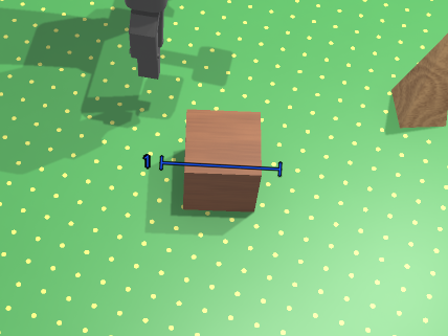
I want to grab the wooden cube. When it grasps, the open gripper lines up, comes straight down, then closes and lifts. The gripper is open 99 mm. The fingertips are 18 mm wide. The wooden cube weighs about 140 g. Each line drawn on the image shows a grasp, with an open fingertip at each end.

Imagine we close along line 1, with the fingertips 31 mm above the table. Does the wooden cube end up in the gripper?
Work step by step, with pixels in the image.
Open fingertips: (161, 162) and (280, 169)
Way in: clear.
The fingers overlap it by 30 mm from their tips.
Width at the pads: 60 mm
Once gripped, the pads press on it head-on.
Weight: about 140 g
Center of mass: (221, 161), 5 mm horizontally from the middle of where it's gripped
The pads can hold that.
Answer: Yes.
